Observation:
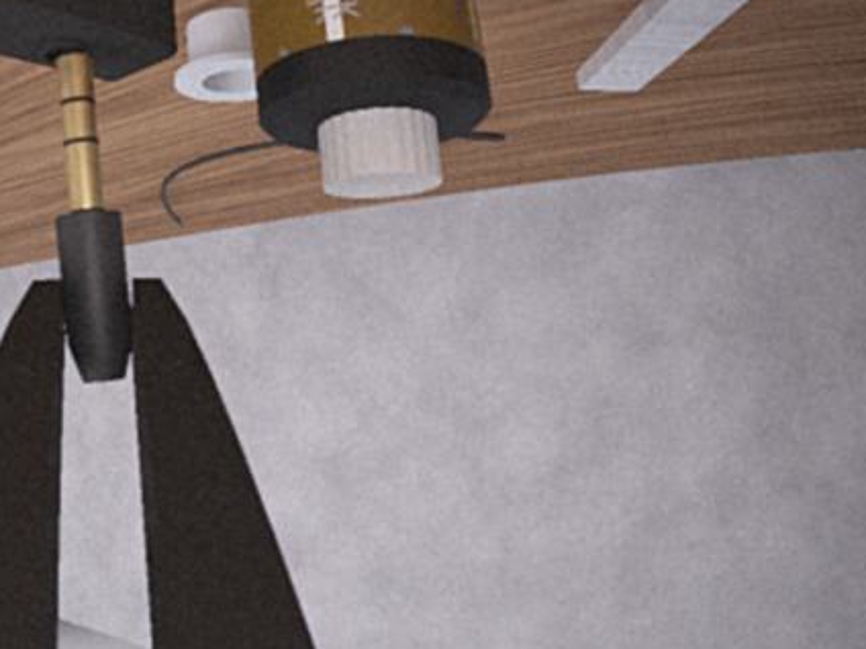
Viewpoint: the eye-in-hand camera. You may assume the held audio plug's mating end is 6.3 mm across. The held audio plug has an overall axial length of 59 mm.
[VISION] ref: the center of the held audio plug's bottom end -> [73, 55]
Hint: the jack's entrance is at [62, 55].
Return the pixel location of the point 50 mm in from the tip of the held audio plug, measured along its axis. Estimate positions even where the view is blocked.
[99, 329]

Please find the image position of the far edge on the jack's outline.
[62, 62]

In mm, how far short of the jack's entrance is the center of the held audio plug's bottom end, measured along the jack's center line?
0 mm

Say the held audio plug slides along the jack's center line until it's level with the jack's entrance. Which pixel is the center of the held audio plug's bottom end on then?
[73, 53]

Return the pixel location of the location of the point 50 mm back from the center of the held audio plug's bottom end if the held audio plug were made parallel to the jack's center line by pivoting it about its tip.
[81, 330]

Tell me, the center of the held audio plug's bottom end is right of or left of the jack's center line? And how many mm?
Right, 2 mm

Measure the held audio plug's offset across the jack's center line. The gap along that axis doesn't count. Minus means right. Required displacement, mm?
2 mm

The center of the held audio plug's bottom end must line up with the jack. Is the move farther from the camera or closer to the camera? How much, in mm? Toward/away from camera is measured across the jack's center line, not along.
Farther, 1 mm

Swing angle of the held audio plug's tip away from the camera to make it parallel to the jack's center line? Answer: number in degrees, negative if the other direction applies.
2
